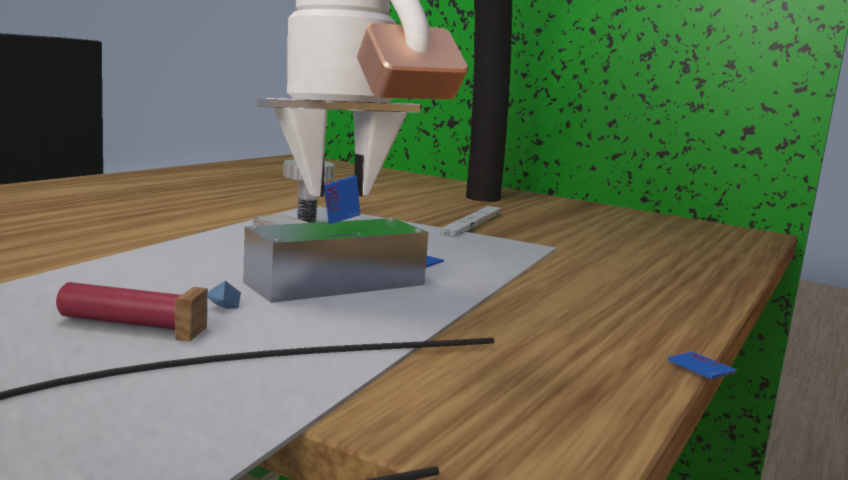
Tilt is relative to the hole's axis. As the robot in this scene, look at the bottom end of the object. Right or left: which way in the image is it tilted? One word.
right
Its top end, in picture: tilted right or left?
left
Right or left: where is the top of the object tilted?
left
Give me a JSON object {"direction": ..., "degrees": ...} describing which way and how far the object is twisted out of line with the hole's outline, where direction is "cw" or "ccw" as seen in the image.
{"direction": "cw", "degrees": 6.4}
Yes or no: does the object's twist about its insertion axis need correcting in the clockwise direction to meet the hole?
No
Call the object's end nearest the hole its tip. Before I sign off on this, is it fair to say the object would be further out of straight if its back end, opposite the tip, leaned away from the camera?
No
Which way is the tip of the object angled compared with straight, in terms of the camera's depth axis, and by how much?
Away from the camera, 20.1°
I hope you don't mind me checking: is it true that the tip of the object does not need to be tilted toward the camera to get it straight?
No
